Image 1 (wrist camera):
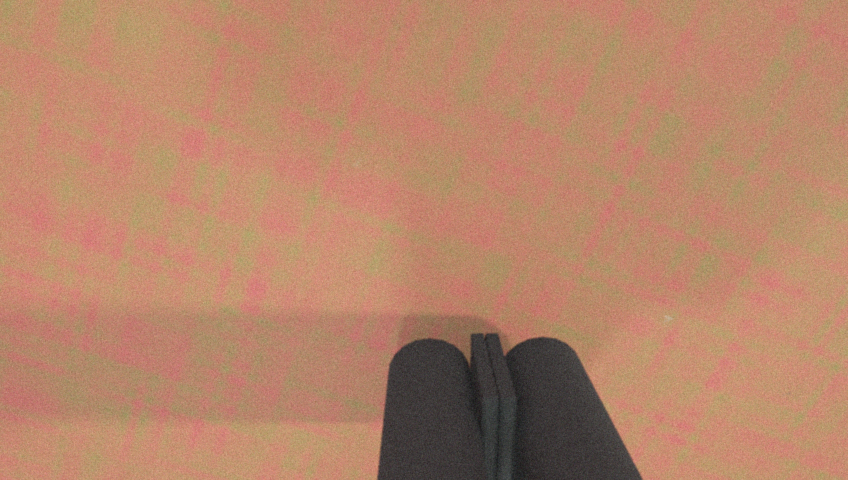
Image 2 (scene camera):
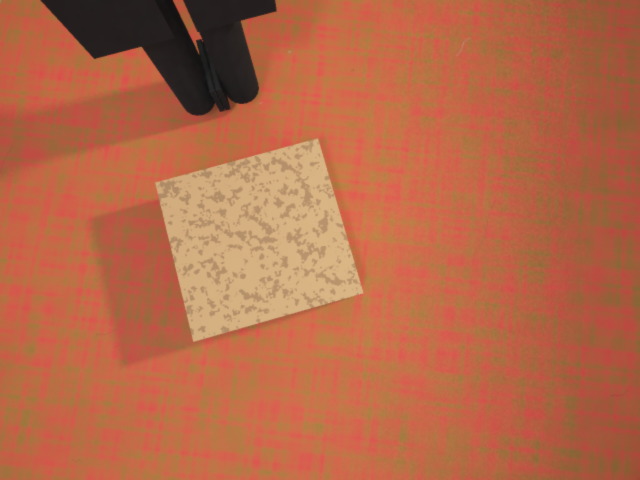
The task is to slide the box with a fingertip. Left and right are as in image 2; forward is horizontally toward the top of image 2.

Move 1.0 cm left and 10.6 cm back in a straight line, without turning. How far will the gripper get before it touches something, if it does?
About 3.0 cm
